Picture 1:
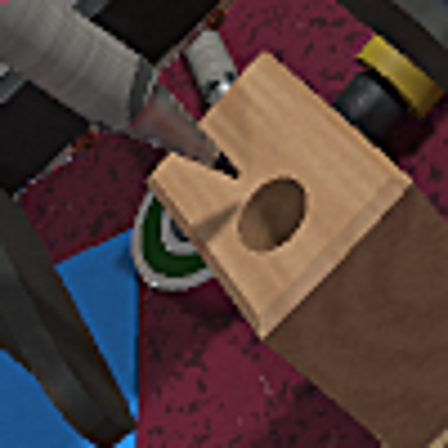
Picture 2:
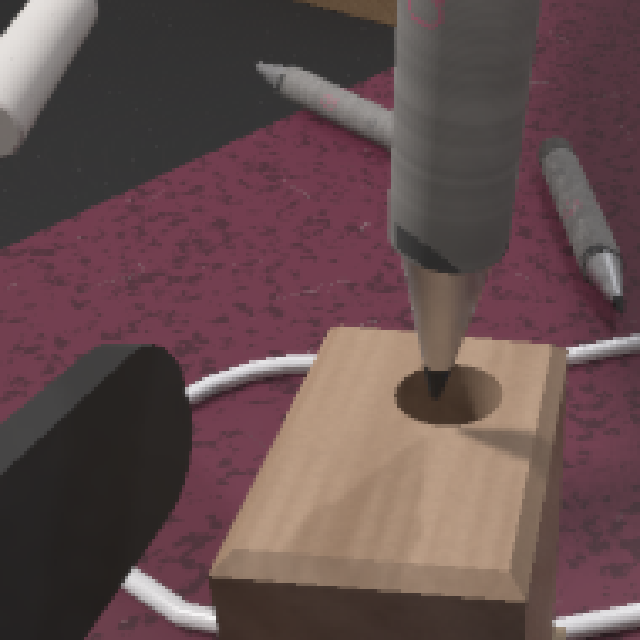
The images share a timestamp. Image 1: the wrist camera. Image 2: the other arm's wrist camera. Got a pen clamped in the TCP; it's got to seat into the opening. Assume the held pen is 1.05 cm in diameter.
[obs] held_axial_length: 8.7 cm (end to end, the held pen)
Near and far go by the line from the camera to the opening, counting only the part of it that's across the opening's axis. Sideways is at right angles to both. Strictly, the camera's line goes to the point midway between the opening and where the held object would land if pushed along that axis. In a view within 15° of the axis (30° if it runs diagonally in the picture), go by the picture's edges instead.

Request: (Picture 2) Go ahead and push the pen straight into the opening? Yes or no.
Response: No. Swing the pen's top 4° left and 10° away from the camera, pivoting on its leading end. Move the pen 1 mm right and 6 mm away from the camera. Then push it straight in.
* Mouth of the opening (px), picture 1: [272, 214]
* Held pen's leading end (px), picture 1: [237, 175]
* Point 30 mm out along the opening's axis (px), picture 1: [138, 92]
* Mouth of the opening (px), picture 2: [449, 394]
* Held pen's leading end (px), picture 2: [435, 396]
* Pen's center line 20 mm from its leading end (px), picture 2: [449, 239]
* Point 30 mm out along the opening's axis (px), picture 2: [444, 129]
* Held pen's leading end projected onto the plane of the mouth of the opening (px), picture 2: [436, 428]
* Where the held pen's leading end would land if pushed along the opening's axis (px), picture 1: [253, 190]
